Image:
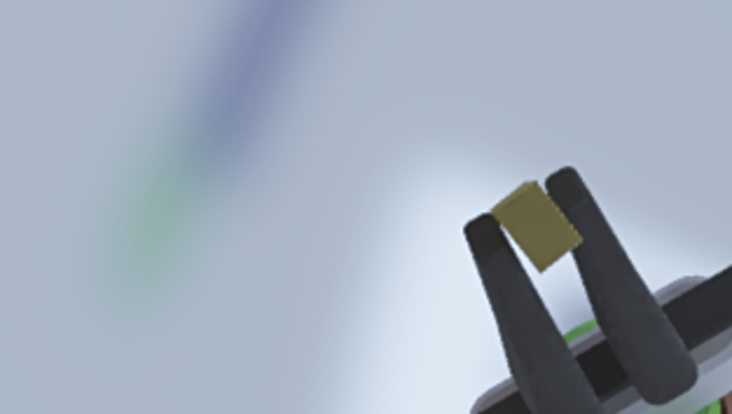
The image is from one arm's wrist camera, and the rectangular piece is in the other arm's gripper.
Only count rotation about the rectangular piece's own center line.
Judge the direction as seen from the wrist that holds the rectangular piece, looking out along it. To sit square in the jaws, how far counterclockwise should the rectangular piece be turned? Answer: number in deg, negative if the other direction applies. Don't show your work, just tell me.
+9
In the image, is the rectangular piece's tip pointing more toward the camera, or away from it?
Toward
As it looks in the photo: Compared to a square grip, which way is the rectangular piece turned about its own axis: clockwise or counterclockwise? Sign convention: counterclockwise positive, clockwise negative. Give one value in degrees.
+9
